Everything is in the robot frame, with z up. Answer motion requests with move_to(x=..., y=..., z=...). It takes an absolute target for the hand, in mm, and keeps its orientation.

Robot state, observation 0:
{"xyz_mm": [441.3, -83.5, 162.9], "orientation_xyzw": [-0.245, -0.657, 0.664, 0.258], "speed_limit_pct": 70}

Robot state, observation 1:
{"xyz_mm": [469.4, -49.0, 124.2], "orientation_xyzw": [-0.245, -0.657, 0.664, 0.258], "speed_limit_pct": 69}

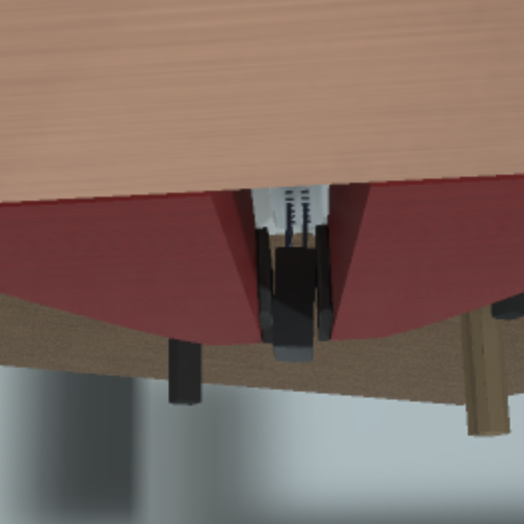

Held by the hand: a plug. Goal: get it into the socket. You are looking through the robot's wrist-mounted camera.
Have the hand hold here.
move_to(x=469.4, y=-49.0, z=124.2)

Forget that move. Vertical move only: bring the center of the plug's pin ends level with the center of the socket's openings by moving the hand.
move_to(x=469.4, y=-49.0, z=121.5)
